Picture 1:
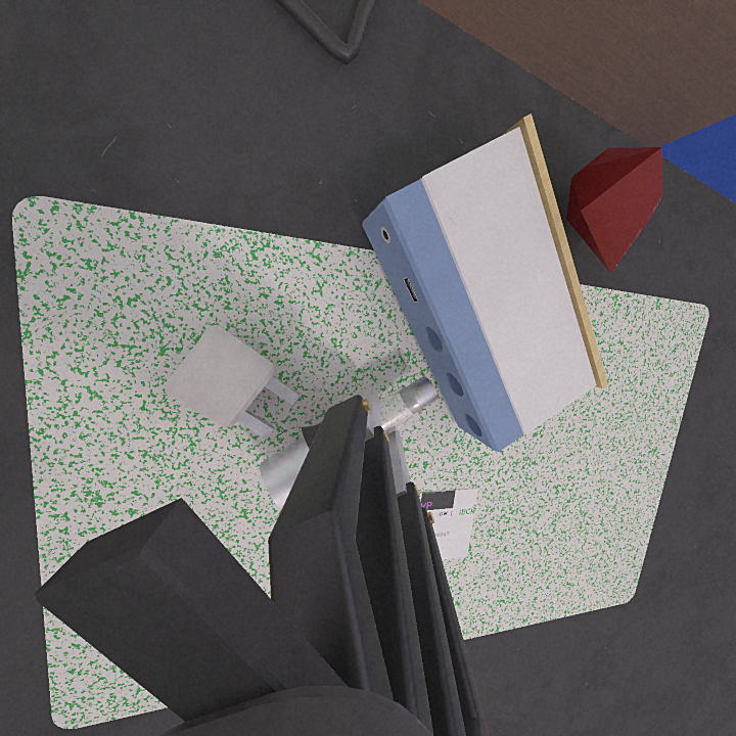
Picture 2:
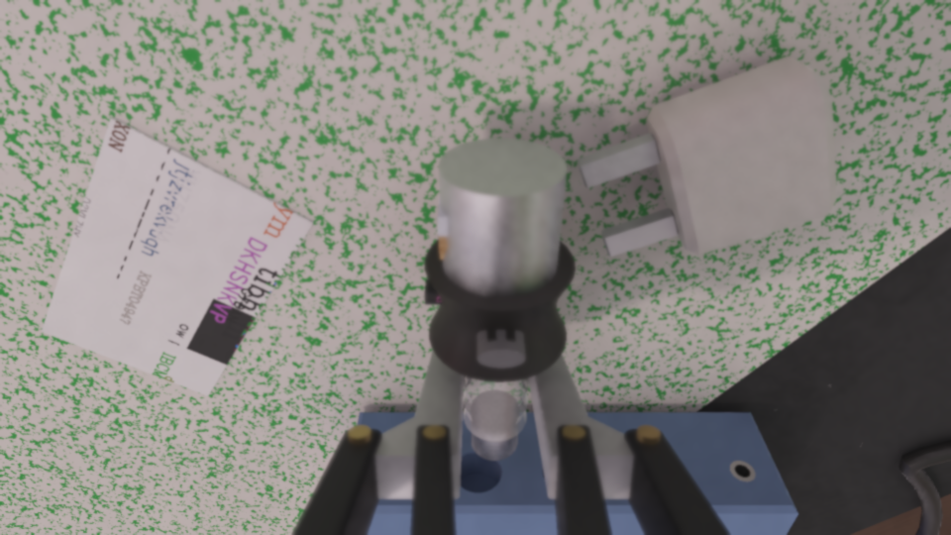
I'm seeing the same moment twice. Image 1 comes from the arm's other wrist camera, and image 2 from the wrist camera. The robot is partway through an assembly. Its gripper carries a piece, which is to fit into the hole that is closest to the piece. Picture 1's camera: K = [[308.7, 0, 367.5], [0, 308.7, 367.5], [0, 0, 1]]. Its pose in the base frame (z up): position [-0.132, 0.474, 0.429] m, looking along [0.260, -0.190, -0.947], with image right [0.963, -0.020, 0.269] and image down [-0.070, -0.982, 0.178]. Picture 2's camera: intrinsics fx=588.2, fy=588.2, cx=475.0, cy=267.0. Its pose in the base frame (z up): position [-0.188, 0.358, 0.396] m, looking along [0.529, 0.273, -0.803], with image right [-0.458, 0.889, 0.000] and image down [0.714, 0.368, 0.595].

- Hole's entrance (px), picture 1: (453, 384)
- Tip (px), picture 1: (430, 387)
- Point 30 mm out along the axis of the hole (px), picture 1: (408, 413)
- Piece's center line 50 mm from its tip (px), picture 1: (351, 437)
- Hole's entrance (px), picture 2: (477, 471)
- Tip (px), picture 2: (494, 441)
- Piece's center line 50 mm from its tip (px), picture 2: (497, 319)
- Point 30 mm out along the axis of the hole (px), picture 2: (478, 408)
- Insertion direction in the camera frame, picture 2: [0.00, 0.80, 0.60]
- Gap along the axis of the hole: 11.8 mm
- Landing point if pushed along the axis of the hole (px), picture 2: (493, 465)
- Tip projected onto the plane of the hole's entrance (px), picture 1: (448, 375)
